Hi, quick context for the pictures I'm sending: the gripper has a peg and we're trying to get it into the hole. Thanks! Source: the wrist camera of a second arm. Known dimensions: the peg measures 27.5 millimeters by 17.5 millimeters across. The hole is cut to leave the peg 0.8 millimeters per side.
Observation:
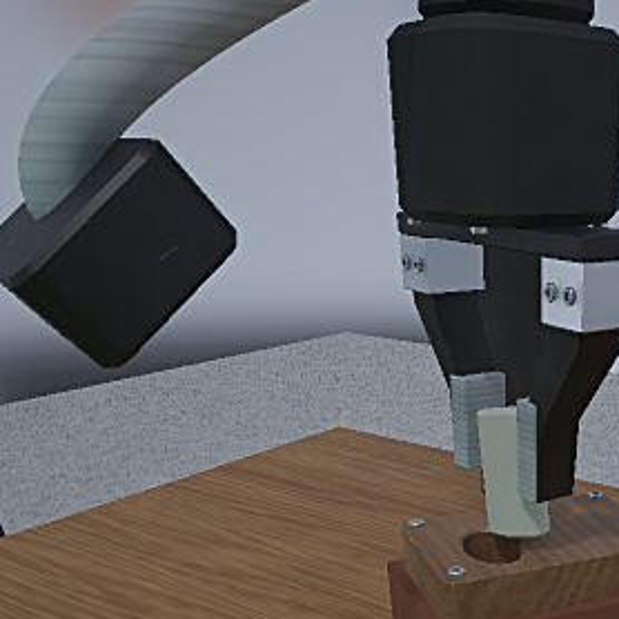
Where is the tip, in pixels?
(518, 531)
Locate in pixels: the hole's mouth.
(491, 545)
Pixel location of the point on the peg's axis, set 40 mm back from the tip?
(508, 413)
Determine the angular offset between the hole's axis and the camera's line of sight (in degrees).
66°
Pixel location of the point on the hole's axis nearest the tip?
(491, 536)
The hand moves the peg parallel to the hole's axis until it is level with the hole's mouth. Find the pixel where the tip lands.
(519, 540)
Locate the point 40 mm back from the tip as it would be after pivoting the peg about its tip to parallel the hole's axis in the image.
(518, 416)
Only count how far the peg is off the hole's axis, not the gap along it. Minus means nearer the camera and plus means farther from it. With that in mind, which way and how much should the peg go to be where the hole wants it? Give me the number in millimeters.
-4.0 mm
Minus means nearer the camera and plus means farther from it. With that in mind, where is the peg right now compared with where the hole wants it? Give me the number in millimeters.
+4.0 mm
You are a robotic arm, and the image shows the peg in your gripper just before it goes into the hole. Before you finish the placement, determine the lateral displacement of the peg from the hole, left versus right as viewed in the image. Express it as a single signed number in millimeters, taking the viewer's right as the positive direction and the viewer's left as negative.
+9.5 mm
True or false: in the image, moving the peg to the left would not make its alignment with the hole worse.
True
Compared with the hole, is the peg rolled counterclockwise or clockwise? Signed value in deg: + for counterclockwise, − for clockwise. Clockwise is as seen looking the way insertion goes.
+12
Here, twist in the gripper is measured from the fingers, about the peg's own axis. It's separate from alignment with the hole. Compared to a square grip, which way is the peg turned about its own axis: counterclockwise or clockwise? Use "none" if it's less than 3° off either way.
none
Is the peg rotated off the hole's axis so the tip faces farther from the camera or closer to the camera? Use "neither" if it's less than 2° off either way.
closer
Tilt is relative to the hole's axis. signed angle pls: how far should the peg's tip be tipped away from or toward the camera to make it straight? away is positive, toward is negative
+11°
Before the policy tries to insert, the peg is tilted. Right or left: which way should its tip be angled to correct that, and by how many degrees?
Left, 5 degrees
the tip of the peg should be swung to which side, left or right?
left
